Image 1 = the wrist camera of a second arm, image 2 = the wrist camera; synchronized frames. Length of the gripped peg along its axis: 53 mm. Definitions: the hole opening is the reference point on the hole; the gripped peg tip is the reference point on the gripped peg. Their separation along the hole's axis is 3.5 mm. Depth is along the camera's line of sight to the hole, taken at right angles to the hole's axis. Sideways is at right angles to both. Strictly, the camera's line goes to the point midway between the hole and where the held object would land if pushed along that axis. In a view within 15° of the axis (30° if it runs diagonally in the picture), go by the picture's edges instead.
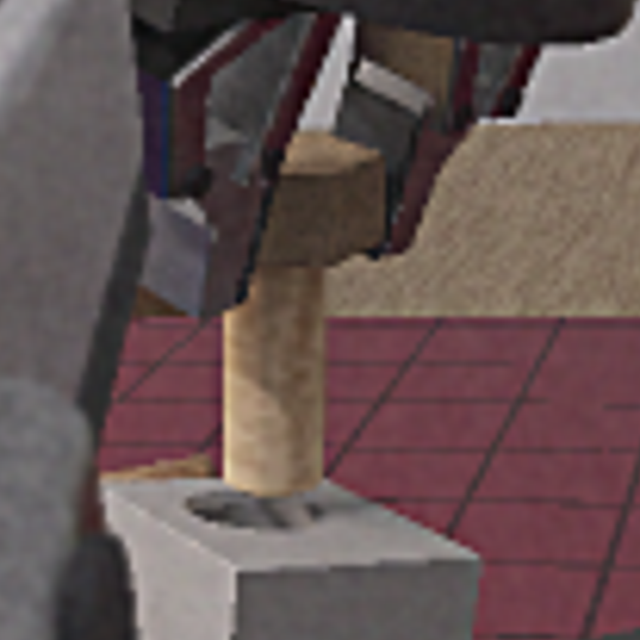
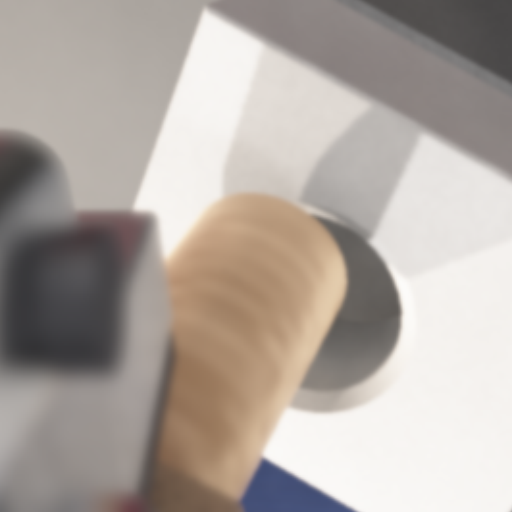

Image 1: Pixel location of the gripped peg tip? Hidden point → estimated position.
[273, 480]
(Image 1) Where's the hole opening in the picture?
[256, 510]
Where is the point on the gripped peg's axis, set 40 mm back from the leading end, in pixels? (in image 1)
[276, 234]
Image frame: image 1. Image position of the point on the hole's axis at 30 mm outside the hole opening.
[276, 320]
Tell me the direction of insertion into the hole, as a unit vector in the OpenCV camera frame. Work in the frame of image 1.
[-0.12, 0.97, 0.22]
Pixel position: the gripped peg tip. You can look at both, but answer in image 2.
[268, 262]
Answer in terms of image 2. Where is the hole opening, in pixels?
[302, 312]
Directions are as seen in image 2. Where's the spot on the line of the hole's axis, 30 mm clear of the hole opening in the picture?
[174, 477]
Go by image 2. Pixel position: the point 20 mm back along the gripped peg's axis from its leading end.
[185, 393]
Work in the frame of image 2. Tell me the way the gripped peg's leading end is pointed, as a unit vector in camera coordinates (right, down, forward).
[0.31, -0.61, 0.73]
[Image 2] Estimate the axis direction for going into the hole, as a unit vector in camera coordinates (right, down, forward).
[0.32, -0.47, 0.82]
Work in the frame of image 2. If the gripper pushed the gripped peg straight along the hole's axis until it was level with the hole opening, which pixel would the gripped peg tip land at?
[281, 248]
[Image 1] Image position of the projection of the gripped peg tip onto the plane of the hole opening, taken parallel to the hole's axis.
[271, 501]
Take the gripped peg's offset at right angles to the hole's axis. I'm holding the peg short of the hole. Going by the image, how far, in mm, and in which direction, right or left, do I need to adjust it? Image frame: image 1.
2.2 mm, left
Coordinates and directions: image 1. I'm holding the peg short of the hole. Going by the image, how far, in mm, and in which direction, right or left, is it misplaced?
2.2 mm, right
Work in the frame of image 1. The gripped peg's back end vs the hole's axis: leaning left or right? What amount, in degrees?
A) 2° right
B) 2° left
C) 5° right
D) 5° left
D
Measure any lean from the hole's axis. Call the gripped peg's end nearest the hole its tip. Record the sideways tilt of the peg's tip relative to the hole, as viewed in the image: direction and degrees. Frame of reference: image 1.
Right, 5°
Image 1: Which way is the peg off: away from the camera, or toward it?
away
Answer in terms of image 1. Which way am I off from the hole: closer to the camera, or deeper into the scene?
Deeper into the scene.
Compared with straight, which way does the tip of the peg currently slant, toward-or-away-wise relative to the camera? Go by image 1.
Away from the camera
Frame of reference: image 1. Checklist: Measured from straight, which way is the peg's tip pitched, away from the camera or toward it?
The tip is pitched 8° away from the camera.
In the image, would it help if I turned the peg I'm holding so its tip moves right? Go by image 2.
Yes
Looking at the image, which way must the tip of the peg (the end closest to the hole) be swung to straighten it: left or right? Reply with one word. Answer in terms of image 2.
right
